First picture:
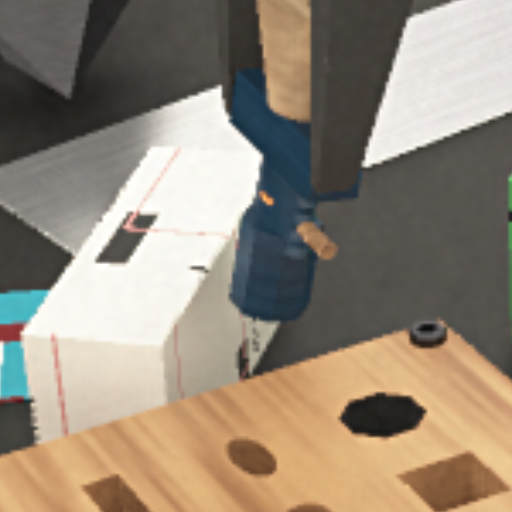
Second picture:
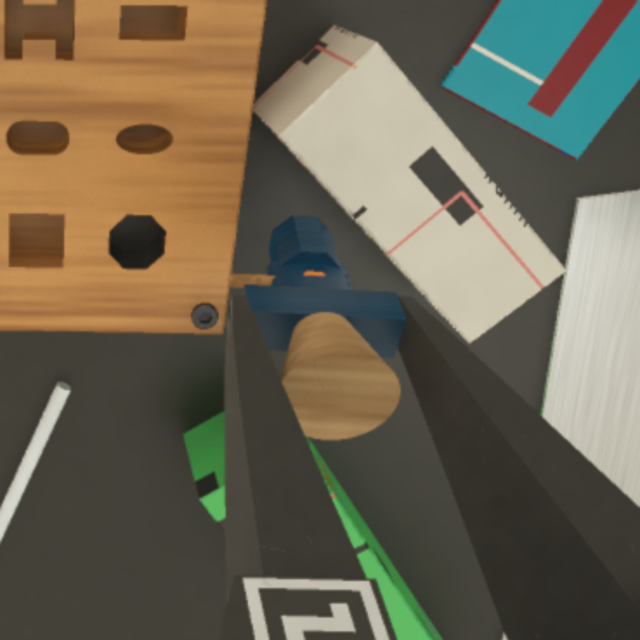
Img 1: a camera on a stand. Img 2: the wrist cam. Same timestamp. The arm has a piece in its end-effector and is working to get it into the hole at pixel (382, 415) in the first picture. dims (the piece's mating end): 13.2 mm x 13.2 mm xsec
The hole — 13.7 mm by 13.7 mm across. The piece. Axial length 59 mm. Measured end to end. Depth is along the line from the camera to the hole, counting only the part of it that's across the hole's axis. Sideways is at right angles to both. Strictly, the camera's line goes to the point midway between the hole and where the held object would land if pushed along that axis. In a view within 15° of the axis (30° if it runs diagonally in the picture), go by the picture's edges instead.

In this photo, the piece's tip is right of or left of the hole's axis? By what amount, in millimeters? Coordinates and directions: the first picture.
18.2 mm left
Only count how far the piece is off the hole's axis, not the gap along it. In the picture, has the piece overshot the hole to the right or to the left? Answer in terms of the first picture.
It has overshot to the left.
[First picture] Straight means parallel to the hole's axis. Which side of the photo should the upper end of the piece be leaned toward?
The left.
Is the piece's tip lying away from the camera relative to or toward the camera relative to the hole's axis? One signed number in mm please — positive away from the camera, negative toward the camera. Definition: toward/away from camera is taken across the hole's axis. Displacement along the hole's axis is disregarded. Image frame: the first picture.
32.7
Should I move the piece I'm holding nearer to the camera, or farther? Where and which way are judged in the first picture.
I should move it nearer.
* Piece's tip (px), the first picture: (268,304)
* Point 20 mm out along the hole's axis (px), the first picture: (376,310)
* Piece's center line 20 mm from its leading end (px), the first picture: (285,203)
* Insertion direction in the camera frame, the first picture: [0.10, 0.82, 0.56]
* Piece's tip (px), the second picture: (298,239)
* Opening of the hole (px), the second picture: (136,242)
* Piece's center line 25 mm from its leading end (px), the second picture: (312,298)
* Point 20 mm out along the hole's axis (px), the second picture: (144,271)
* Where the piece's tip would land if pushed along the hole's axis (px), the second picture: (294,234)
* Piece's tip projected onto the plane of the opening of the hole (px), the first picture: (270,325)
